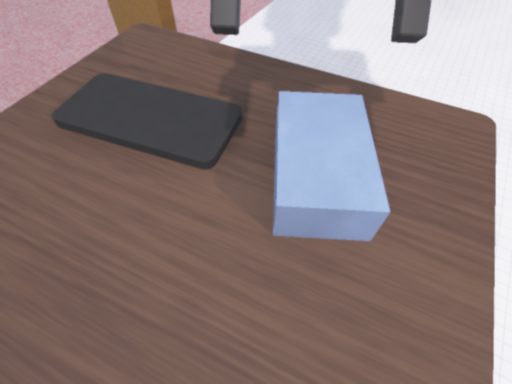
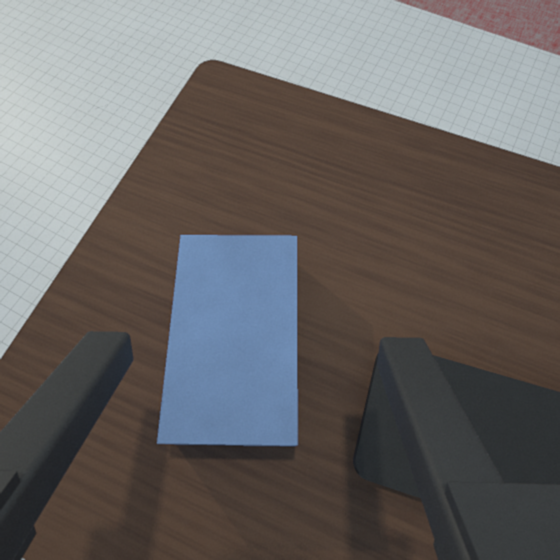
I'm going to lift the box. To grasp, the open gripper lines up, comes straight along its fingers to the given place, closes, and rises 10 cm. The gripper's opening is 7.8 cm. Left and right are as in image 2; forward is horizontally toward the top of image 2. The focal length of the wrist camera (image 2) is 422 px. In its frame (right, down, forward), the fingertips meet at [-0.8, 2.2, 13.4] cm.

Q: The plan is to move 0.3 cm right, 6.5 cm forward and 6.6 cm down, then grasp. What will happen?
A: A finger hits the box on the way in.

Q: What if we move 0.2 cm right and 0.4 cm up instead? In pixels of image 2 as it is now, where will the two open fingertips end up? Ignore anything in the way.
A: [134, 343] and [386, 348]
